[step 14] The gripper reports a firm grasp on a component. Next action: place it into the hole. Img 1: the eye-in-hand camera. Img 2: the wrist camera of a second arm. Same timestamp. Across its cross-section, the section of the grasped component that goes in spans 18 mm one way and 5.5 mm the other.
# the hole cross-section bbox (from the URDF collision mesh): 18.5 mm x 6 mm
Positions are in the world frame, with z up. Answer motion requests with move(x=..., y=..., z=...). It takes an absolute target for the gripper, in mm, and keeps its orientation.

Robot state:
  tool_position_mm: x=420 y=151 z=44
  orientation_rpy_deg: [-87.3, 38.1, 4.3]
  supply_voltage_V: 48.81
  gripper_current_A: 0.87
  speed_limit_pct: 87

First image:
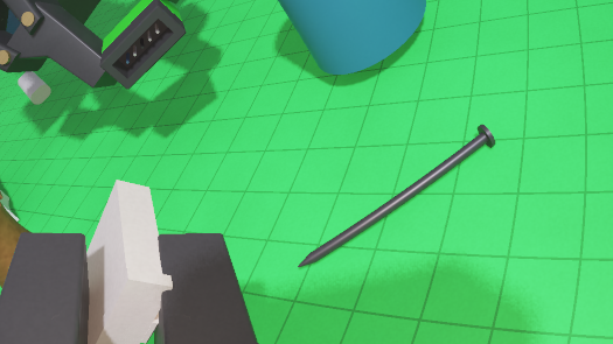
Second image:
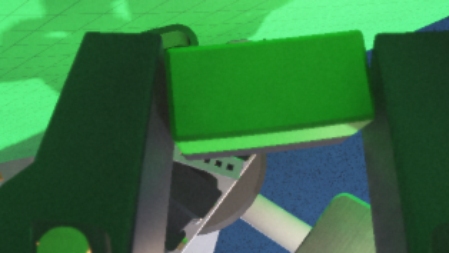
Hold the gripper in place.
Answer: move(x=420, y=151, z=44)
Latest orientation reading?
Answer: [-87.3, 38.1, 4.3]
